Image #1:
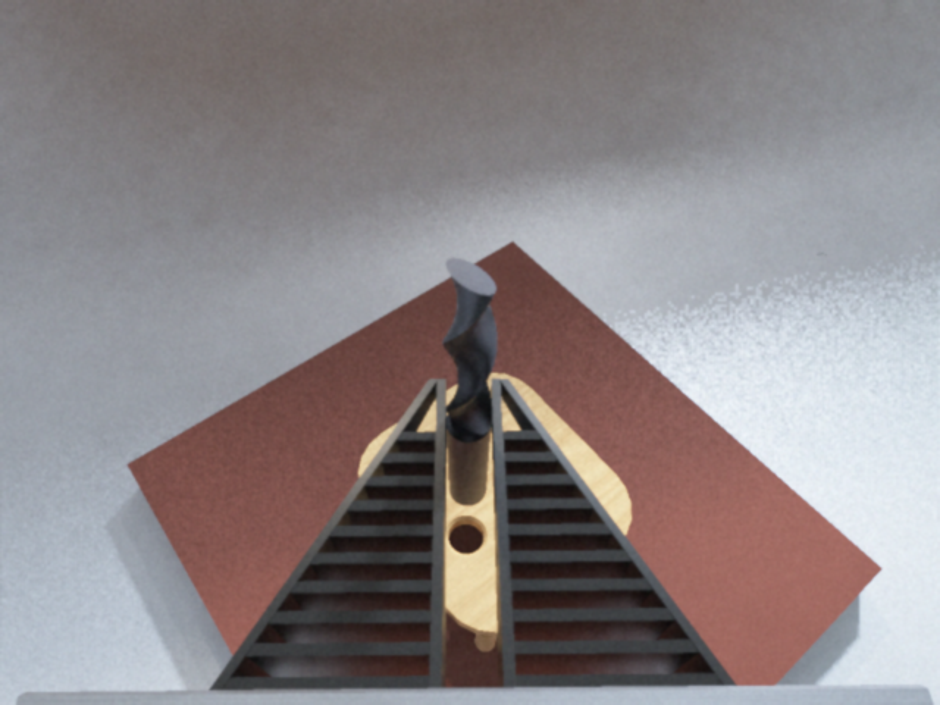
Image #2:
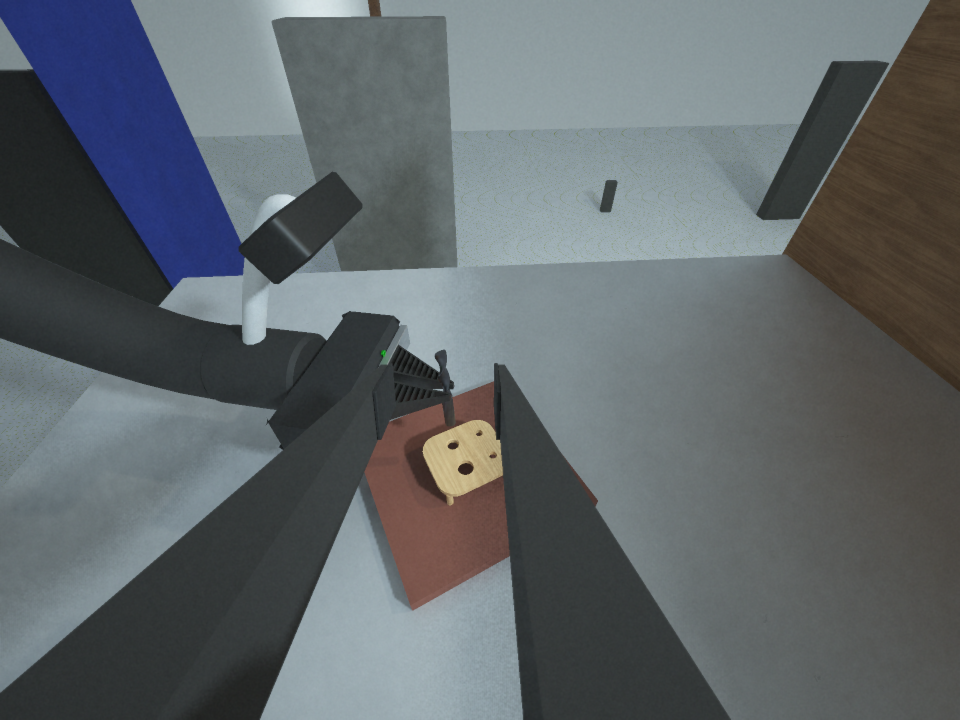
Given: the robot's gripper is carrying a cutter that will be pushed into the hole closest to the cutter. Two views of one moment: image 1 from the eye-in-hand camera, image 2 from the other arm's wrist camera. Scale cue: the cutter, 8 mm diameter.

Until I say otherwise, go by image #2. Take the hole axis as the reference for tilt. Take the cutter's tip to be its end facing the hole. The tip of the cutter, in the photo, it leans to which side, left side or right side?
right
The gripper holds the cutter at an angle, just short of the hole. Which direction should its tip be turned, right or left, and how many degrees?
Left, 2 degrees
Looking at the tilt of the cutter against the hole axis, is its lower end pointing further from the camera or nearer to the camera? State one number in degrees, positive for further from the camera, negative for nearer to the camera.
-1
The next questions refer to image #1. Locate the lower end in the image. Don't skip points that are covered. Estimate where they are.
(467, 489)
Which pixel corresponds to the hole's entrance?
(466, 535)
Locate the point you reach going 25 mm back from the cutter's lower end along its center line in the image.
(468, 437)
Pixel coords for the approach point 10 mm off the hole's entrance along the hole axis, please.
(466, 519)
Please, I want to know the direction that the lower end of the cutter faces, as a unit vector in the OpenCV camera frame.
[0.00, 0.54, 0.84]
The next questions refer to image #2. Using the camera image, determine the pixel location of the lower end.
(450, 423)
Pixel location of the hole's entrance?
(452, 444)
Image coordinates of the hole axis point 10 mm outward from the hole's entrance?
(452, 436)
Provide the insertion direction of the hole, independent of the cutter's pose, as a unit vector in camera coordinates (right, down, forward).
[0.00, 0.72, 0.69]
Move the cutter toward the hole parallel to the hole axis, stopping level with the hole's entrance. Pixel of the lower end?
(452, 444)
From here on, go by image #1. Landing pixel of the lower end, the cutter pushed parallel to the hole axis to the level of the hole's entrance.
(465, 536)
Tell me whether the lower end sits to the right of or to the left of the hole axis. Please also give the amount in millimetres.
0.1 mm left
